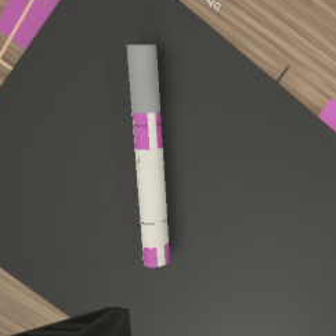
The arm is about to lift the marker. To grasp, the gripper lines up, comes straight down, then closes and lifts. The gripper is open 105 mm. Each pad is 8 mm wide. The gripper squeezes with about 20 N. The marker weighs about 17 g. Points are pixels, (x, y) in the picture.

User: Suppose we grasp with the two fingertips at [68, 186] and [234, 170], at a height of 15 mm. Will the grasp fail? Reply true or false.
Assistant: true
